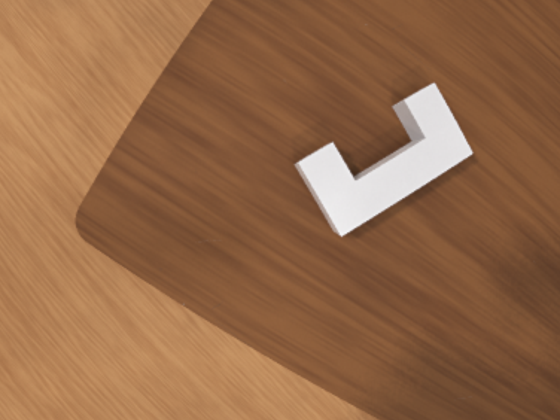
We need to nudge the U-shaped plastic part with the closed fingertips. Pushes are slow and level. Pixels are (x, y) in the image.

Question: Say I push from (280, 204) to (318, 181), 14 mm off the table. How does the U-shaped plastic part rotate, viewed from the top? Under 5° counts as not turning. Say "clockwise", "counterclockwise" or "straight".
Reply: straight
